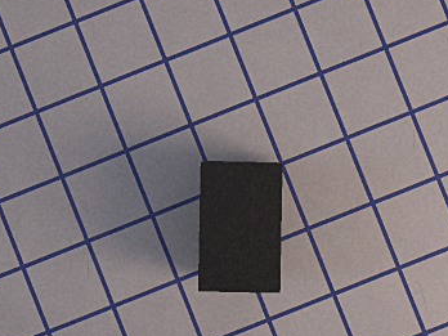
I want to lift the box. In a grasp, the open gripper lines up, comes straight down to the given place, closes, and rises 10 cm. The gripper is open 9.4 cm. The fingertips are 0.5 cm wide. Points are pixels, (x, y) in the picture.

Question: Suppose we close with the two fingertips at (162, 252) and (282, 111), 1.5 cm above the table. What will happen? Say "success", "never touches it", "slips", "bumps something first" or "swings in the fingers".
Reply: slips
